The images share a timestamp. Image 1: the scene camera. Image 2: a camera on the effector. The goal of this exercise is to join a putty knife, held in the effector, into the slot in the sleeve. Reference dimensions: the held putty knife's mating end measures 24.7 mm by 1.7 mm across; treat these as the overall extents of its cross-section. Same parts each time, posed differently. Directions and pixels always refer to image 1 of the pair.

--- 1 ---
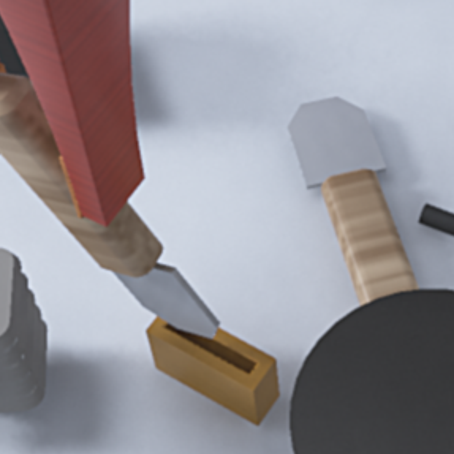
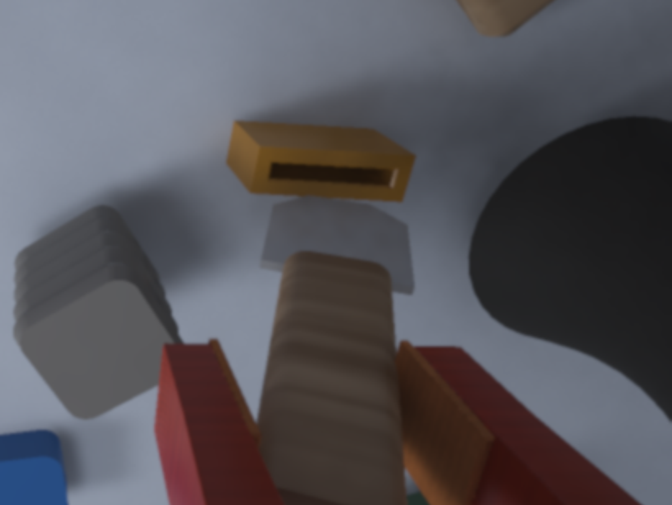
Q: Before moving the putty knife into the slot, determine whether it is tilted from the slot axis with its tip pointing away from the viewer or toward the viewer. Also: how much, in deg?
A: Toward, 11°
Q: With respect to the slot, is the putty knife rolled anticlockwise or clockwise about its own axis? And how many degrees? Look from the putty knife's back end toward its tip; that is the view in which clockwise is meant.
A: Anticlockwise, 3°

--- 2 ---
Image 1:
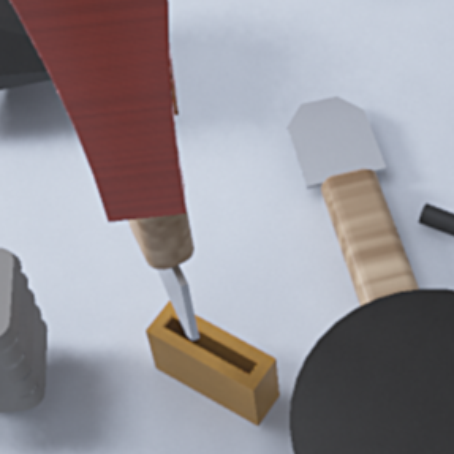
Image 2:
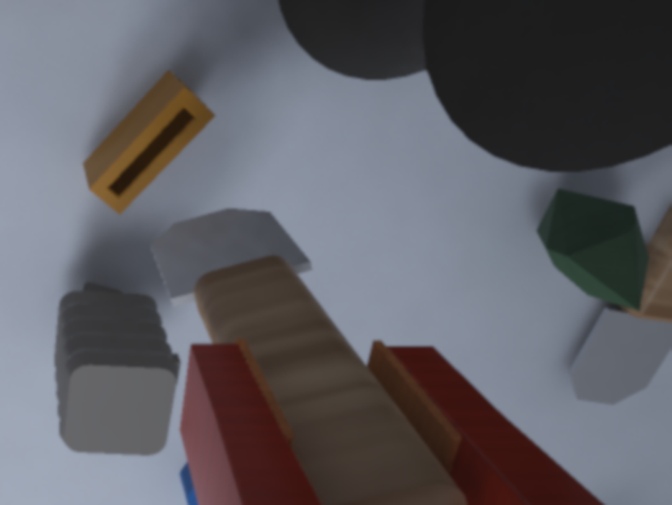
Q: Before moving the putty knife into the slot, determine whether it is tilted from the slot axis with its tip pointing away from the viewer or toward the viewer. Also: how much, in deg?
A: 0°
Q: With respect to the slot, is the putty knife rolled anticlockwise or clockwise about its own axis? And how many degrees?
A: Clockwise, 33°

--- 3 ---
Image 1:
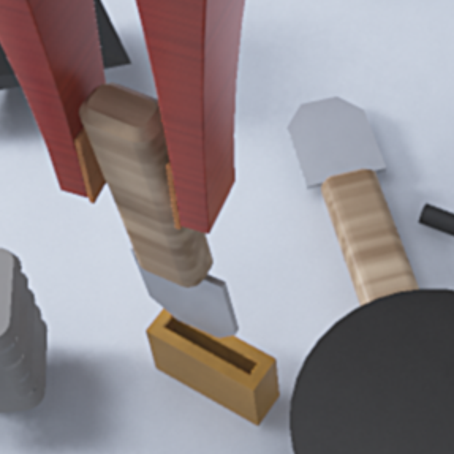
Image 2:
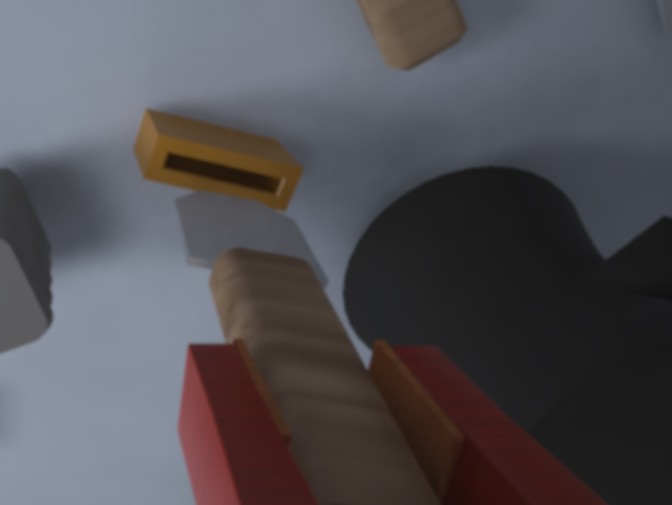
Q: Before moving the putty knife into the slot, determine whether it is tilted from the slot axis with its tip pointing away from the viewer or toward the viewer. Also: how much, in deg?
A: Away, 1°
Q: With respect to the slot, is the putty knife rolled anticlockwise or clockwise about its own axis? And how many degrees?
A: Anticlockwise, 4°

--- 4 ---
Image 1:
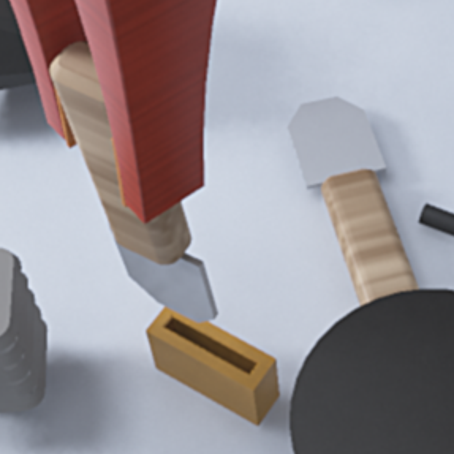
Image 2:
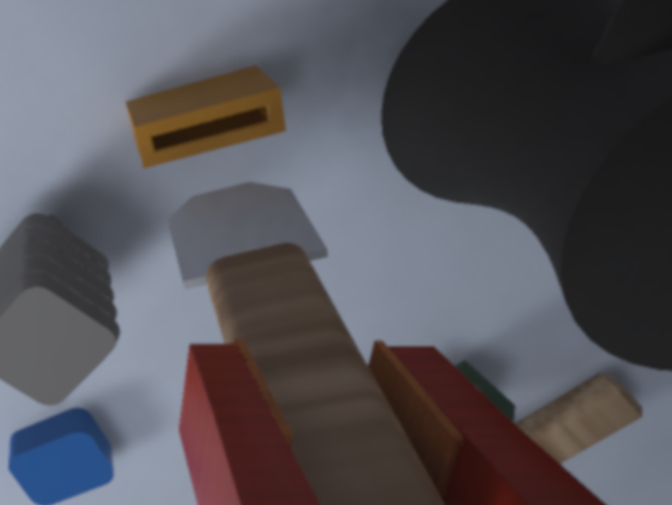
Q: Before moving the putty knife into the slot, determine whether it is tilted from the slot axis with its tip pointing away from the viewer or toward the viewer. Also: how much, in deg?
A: 0°
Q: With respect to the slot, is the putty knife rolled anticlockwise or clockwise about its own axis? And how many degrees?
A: Anticlockwise, 1°

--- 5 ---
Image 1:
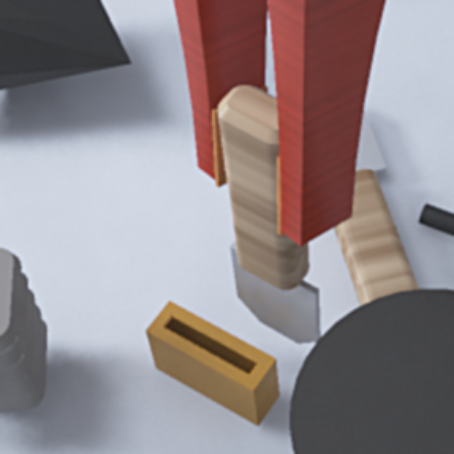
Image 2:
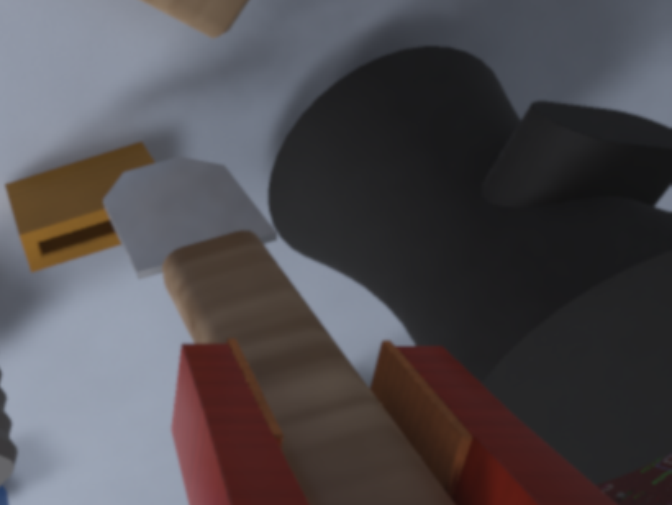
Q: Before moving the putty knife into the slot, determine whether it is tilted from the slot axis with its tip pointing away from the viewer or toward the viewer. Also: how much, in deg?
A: 0°
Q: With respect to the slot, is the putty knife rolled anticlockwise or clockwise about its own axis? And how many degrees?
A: Clockwise, 2°
